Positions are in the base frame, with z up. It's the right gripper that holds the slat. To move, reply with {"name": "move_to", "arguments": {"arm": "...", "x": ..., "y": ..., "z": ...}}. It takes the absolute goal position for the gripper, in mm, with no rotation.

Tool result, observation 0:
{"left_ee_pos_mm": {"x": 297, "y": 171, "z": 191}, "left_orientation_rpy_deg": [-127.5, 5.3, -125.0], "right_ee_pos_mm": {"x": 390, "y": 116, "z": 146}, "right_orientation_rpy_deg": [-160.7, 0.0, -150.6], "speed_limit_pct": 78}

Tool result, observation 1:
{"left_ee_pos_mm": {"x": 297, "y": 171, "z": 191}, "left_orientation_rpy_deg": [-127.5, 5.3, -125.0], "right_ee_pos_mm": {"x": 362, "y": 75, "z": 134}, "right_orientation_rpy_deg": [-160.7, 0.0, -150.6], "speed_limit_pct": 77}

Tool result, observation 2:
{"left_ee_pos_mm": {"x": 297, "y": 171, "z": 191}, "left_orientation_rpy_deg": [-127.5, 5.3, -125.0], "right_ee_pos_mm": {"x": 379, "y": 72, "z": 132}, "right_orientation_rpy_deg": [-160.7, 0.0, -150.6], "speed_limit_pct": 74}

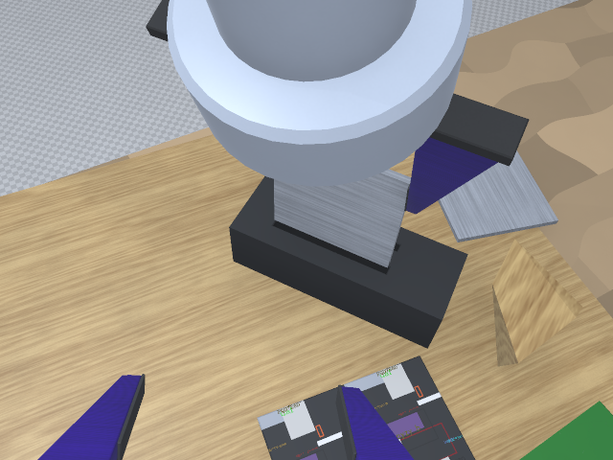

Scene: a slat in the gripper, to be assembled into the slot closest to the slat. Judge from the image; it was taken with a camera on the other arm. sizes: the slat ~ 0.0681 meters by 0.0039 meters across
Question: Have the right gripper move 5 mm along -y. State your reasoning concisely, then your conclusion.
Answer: Now at {"x": 379, "y": 72, "z": 132}
Move by {"x": 0, "y": -5, "z": 0}
x: 379 + 0 = 379
y: 72 - 5 = 67
z: 132 + 0 = 132
Final answer: {"name": "move_to", "arguments": {"arm": "right", "x": 379, "y": 67, "z": 132}}

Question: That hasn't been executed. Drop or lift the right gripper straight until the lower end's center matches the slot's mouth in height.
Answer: {"name": "move_to", "arguments": {"arm": "right", "x": 379, "y": 72, "z": 128}}
